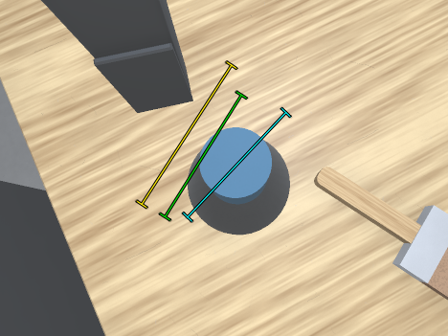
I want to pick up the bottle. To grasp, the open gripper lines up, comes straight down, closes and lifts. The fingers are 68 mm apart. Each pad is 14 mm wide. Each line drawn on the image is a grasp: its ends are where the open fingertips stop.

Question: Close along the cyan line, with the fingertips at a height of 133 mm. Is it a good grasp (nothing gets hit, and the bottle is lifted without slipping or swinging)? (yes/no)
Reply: yes
